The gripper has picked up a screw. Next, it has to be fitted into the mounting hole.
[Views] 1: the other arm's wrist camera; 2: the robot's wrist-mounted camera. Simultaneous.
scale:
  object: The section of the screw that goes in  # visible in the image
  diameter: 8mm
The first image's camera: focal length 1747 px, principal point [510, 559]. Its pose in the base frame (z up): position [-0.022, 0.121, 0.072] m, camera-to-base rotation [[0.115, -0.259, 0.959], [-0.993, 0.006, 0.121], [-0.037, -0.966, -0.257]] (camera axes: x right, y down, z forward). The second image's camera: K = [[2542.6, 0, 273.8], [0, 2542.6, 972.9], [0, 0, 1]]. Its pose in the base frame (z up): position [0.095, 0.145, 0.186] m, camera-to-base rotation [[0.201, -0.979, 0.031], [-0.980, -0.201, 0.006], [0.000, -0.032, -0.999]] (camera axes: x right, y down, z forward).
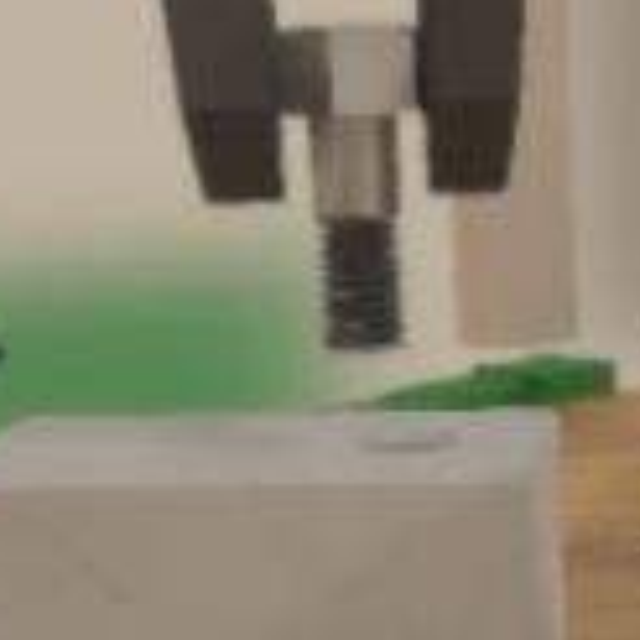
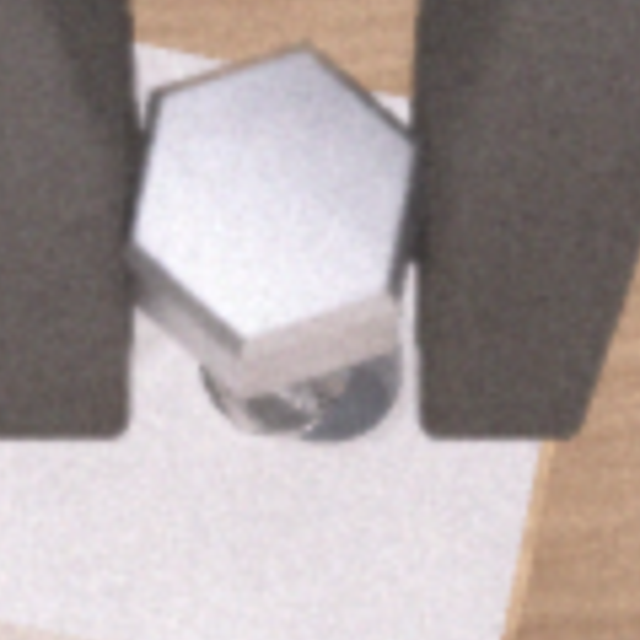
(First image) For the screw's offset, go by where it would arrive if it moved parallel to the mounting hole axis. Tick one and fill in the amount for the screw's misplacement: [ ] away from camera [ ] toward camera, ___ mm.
Toward camera, 2.9 mm
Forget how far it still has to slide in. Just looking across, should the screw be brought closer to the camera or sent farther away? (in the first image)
farther away
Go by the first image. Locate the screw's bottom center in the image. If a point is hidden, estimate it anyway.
[365, 348]
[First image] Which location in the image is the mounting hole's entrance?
[403, 440]
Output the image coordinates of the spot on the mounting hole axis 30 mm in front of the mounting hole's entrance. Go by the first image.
[385, 106]
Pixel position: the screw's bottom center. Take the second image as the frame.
[274, 367]
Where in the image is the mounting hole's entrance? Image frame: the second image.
[326, 360]
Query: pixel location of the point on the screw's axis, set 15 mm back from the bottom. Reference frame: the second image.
[274, 282]
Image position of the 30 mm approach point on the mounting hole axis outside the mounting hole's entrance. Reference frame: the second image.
[340, 180]
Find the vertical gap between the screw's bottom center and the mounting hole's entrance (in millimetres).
9.2
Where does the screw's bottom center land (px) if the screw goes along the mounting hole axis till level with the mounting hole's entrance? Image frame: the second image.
[274, 410]
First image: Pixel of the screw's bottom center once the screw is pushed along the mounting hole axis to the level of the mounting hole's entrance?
[371, 448]
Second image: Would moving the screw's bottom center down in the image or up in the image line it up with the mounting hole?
Up
